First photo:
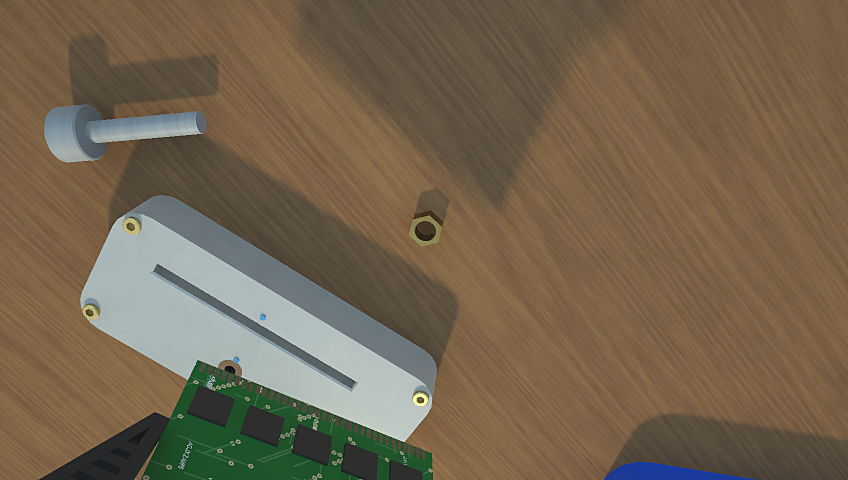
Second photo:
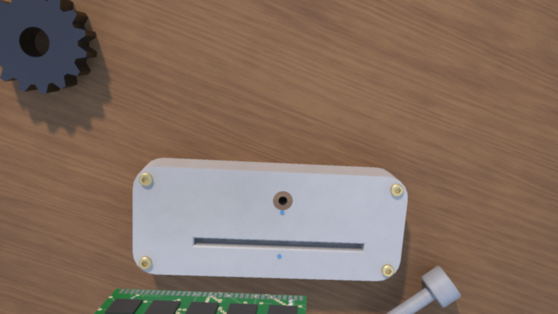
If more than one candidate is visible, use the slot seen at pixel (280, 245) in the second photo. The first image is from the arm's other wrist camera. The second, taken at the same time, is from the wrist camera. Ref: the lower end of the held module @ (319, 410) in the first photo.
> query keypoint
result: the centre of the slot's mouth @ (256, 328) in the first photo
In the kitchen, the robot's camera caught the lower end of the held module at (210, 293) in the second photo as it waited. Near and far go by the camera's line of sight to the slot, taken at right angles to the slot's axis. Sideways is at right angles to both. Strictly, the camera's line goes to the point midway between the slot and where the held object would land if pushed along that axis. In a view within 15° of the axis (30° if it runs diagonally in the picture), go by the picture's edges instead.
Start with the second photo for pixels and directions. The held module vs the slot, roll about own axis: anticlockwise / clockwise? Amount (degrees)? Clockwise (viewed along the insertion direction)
anticlockwise, 4°
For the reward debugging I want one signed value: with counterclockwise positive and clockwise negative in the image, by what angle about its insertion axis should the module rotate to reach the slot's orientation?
-4°
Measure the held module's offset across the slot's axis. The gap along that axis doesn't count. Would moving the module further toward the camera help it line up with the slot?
Yes
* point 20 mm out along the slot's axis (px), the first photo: (233, 362)
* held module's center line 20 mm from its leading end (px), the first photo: (309, 463)
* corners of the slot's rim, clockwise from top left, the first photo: (156, 264), (355, 382), (350, 389), (152, 272)
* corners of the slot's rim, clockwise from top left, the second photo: (193, 238), (364, 244), (363, 251), (193, 245)
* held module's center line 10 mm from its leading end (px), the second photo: (204, 306)
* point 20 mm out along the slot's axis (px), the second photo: (283, 263)
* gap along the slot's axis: 30 mm
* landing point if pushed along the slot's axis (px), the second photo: (214, 261)
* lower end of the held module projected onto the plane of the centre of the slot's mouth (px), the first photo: (342, 353)
